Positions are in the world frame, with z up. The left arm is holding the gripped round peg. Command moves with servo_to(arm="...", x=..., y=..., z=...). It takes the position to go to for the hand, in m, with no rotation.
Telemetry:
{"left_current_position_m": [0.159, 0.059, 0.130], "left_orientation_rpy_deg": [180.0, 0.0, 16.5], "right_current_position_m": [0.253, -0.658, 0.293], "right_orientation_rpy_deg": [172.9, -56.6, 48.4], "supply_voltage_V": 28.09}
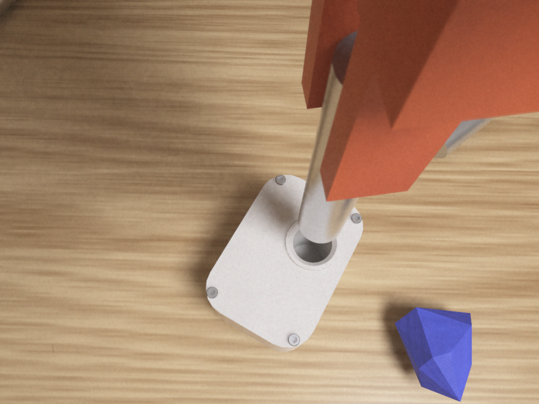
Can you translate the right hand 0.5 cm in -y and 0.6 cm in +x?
servo_to(arm="right", x=0.259, y=-0.663, z=0.293)

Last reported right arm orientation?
[172.9, -56.6, 48.4]
